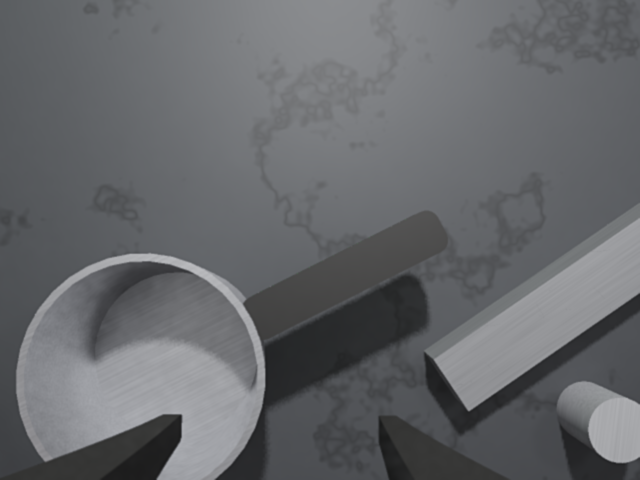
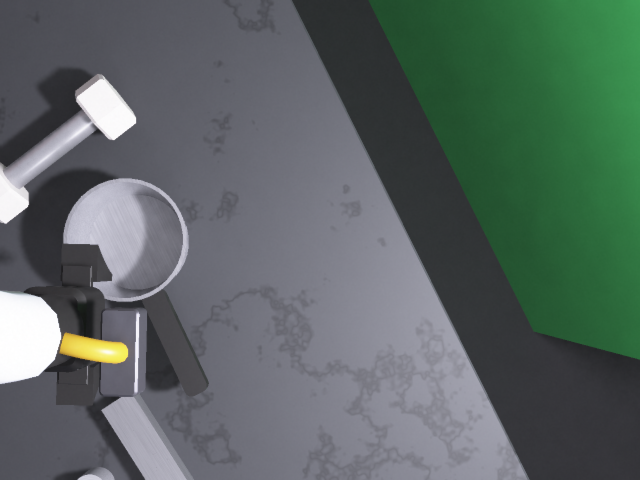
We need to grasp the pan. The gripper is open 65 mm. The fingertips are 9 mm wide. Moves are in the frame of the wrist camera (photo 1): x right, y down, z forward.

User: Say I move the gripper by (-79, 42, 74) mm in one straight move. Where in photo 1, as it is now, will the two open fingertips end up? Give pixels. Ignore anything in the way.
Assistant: (70, 447) and (200, 448)

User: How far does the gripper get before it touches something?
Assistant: About 94 mm

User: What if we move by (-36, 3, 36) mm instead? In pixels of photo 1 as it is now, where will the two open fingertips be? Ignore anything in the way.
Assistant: (122, 396) and (279, 398)

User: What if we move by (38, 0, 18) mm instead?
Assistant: (299, 405) and (473, 407)

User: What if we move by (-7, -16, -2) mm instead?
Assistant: (158, 379) and (358, 380)

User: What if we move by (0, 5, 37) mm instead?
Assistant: (210, 401) and (366, 402)

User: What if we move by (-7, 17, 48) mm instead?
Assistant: (199, 418) and (347, 419)

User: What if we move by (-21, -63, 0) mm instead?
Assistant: (117, 235) and (313, 237)

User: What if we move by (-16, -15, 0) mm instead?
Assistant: (135, 381) and (331, 383)
